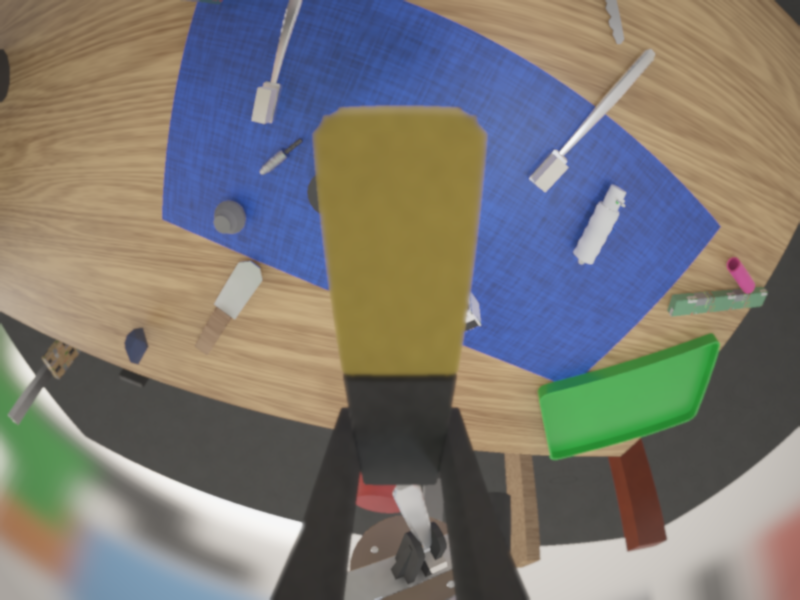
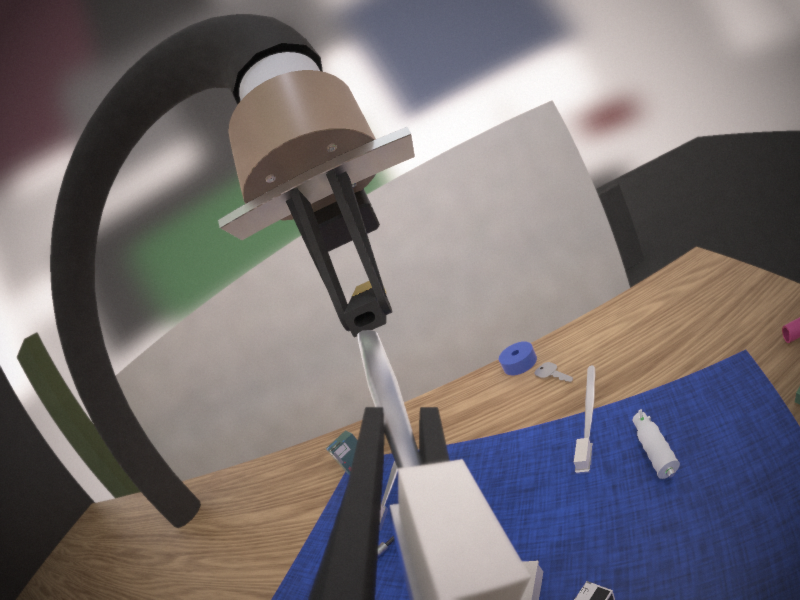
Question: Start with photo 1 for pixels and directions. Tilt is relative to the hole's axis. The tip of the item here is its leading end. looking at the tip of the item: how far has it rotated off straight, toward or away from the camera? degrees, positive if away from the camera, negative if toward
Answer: -3°
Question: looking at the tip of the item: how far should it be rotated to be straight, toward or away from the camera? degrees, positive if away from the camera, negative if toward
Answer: +3°
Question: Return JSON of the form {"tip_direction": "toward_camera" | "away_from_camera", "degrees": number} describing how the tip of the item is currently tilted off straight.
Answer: {"tip_direction": "toward_camera", "degrees": 3}
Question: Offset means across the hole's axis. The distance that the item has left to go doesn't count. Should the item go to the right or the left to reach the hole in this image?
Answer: The left
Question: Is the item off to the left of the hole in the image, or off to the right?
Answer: It's off to the right.
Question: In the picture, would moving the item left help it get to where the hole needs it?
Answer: Yes
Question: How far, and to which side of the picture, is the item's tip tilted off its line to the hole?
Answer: 8° to the left
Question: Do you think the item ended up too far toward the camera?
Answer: No
